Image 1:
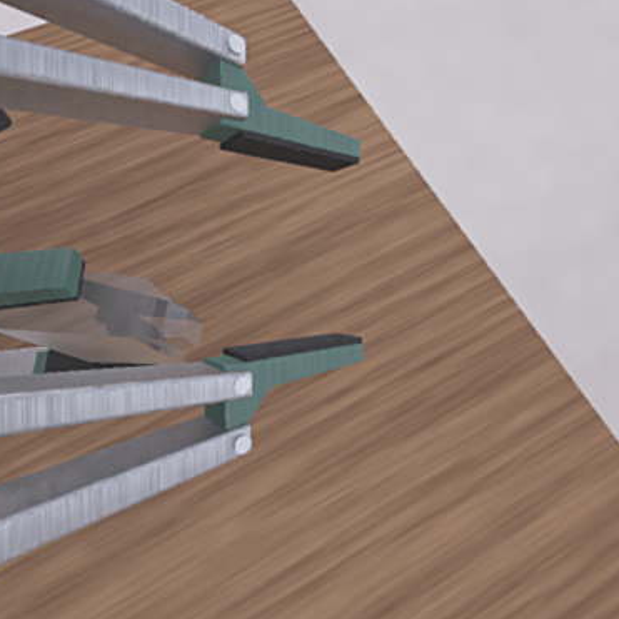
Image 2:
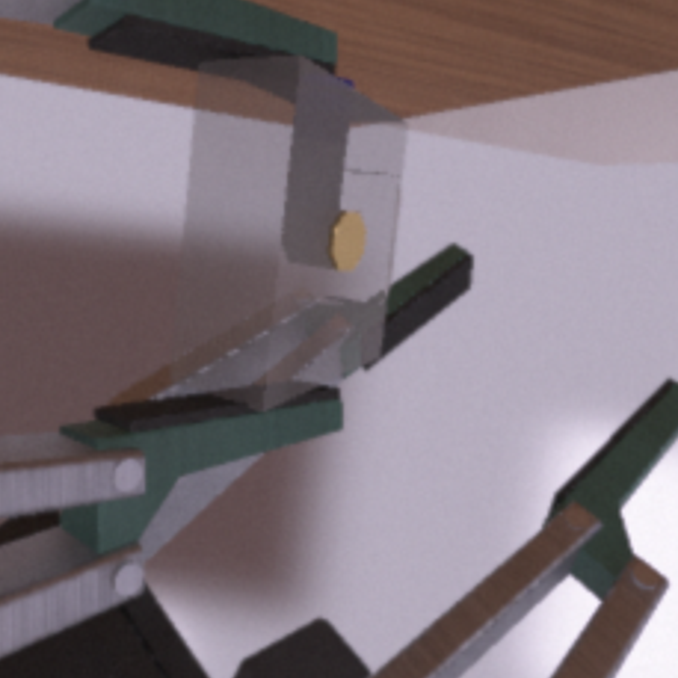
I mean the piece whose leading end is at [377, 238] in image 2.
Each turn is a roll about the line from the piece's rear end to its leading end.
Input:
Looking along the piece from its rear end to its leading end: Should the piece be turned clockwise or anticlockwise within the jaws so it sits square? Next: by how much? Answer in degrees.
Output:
anticlockwise, 9.0°
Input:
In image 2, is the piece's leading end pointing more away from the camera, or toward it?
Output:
away
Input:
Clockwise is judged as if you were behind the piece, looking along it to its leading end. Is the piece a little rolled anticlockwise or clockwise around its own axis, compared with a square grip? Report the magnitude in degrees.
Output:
clockwise, 9.0°
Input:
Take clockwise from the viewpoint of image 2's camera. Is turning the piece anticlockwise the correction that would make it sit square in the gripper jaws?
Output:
yes
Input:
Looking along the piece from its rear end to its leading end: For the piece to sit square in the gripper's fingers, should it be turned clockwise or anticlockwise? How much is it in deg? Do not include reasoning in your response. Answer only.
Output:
anticlockwise, 9.0°
